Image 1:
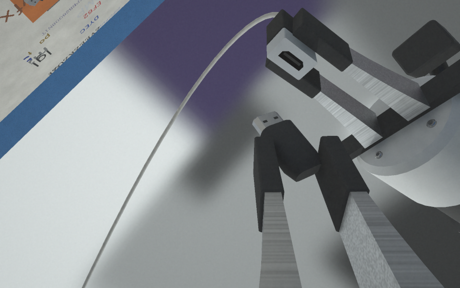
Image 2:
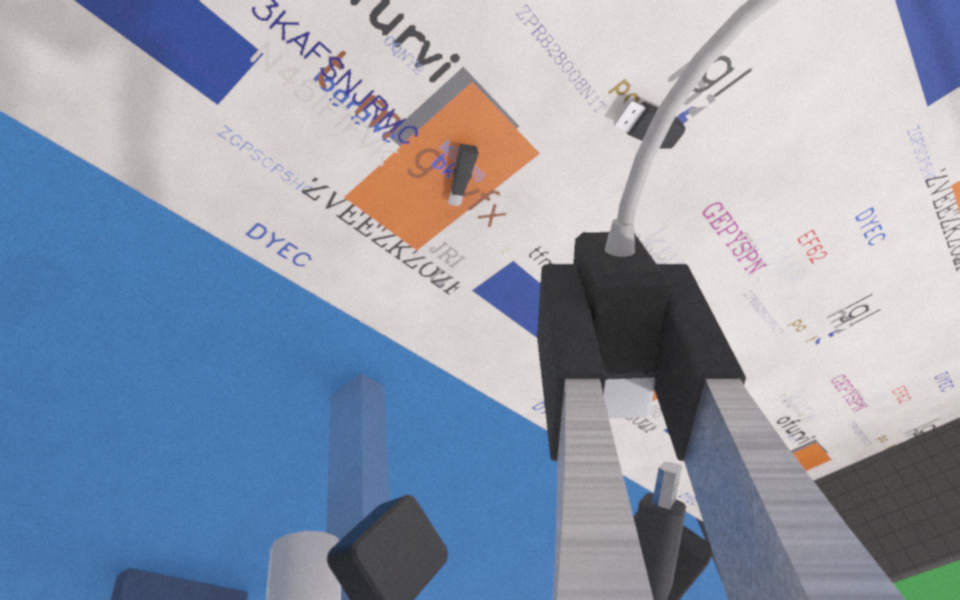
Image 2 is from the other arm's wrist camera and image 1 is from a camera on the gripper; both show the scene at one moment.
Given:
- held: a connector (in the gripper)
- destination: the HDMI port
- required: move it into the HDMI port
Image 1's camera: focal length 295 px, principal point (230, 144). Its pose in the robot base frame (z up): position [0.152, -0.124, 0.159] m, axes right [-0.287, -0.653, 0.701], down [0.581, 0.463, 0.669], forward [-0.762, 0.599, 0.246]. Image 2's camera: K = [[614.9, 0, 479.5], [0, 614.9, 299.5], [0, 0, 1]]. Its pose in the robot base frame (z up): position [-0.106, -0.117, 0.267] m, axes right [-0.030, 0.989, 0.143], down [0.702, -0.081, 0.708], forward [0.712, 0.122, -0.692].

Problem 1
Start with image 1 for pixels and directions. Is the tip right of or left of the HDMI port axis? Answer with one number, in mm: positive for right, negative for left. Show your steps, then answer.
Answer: Tip at (264, 116), HDMI port at (292, 60)
Gap along the axis ≈ 27.5 mm
Pushed straight in, it lands at (264, 82)
Its miss has a component of 28.6 px left
Scale that way ≈ 1.92 px/mm
Offset = 28.6 / 1.92 = 14.9 mm
Final answer: -14.9
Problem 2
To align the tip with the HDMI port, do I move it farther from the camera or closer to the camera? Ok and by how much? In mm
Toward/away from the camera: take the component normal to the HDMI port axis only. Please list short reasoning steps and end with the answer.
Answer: Image 1: tip at (264, 116), HDMI port at (292, 60)
Image 2: tip at (670, 466), HDMI port at (605, 384)
Let g be the gap along the axis, d the offset away from image 1's camera, and s the offset to the right in image 1
s ≈ -14.9 mm
In image 1 it looks 24.1 mm out along the axis: 0.55 g + 0.83 d + 0.07 s = 24.1
In image 2 it looks 17.9 mm out along the axis: 0.81 g + 0.28 d + 0.52 s = 17.9
Solving: g = 27.5 mm, d = 12.1 mm
Final answer: closer, 12.1 mm
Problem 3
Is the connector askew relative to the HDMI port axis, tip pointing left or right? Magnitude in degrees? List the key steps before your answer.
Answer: Tip at (264, 116)
30 mm back along its center line: (301, 163)
If it were straight, that would be at (265, 165)
The difference has a component of 36.5 px right
At about 2.38 px/mm, that's 36.5 / 2.38 = 15.3 mm
Its tail end leans asin(15.3 / 30) = 31° that way, so its tip points left
Final answer: left, 31°
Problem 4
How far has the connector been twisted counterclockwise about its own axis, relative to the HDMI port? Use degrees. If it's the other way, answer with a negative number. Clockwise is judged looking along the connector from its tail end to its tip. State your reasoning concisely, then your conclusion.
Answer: Across its tip, its midline runs from (252, 120) to (276, 112)
Matched to the HDMI port, that would run from (255, 115) to (273, 118)
So it's rolled about 30° counterclockwise
Final answer: +30
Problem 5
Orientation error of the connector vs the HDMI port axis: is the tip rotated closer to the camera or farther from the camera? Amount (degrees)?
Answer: closer, 12°
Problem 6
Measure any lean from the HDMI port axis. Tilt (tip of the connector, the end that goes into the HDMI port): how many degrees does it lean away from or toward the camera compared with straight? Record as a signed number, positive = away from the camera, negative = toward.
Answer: -12°
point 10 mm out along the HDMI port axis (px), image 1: (293, 71)
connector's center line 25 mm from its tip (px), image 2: (651, 566)
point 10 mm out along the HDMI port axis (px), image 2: (601, 419)
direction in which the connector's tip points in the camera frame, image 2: [0.19, -0.98, 0.03]
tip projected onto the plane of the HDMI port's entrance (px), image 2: (687, 376)
